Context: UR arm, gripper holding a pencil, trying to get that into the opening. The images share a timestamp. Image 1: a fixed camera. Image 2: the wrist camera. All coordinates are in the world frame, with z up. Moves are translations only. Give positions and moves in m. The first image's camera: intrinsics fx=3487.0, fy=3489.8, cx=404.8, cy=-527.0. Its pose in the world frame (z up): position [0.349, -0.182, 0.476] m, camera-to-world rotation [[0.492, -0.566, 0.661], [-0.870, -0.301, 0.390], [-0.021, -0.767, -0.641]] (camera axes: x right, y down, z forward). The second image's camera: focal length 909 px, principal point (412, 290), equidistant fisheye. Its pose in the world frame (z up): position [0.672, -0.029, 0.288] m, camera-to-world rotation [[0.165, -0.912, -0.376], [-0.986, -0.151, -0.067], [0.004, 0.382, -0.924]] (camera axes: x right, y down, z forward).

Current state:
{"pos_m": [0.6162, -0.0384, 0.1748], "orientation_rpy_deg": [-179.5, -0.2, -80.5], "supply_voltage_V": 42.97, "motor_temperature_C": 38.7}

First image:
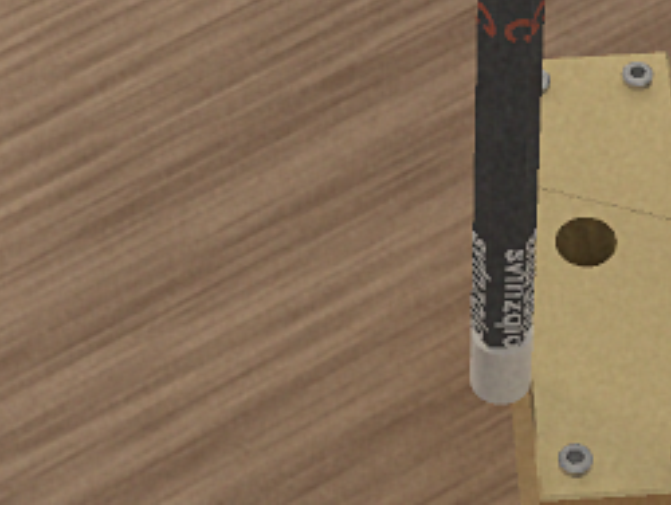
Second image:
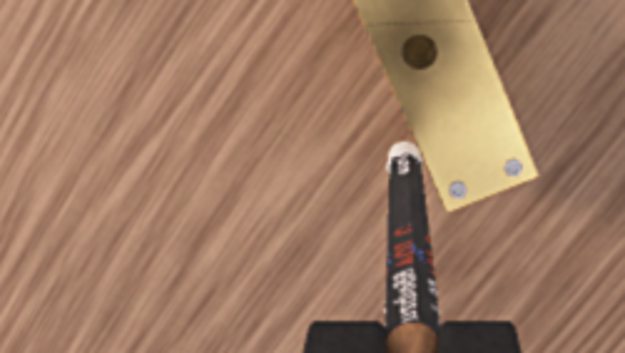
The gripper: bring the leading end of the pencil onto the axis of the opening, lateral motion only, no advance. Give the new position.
[0.6446, -0.0377, 0.1748]
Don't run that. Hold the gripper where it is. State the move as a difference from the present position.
[0.0000, 0.0000, 0.0000]
